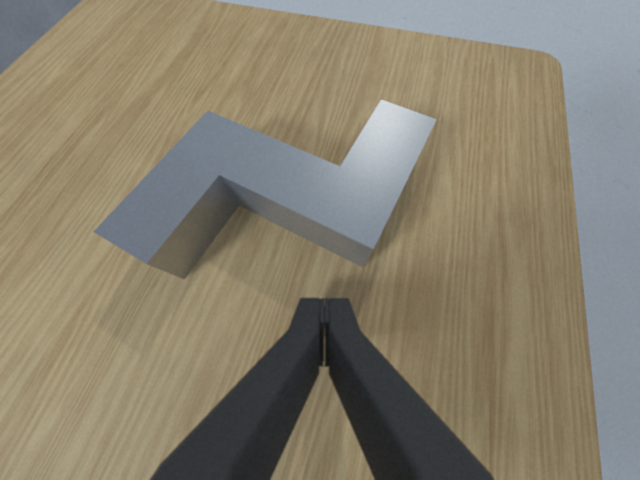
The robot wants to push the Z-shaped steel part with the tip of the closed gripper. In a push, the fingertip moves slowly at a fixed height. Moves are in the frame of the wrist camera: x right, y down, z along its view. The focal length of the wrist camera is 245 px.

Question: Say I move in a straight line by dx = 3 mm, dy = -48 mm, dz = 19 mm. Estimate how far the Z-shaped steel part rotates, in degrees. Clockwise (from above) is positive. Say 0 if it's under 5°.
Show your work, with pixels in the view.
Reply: The push goes from (324, 318) to (330, 207).
In the view, it goes mostly up.
The center of mass is at (284, 188). Projected to the push's height, it's at (286, 195).
The push's line passes right of the center of mass.
Pushing up, right of the center of mass, turns it counterclockwise.
Answer: -22

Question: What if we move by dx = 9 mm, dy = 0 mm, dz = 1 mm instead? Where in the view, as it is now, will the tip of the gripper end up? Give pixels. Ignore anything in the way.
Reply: (347, 317)

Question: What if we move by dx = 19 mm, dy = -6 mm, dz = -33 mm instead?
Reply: (395, 336)

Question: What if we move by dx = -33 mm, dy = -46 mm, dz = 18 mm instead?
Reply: (256, 211)

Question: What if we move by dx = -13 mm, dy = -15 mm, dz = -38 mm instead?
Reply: (276, 306)

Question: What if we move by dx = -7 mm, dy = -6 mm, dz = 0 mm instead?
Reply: (307, 303)
